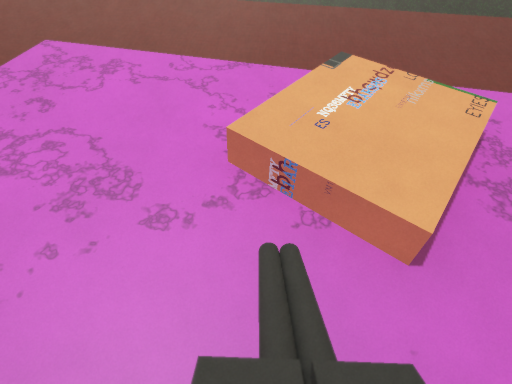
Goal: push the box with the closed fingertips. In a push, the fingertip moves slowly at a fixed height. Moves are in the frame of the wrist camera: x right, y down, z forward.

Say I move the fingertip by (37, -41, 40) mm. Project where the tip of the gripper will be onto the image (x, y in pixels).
(344, 157)

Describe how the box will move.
It slides along with almost no turn.

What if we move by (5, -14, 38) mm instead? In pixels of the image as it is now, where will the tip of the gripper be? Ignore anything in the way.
(282, 211)

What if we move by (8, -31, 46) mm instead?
(287, 178)

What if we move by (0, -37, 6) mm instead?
(277, 159)

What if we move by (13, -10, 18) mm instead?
(304, 223)

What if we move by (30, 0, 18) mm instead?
(343, 245)
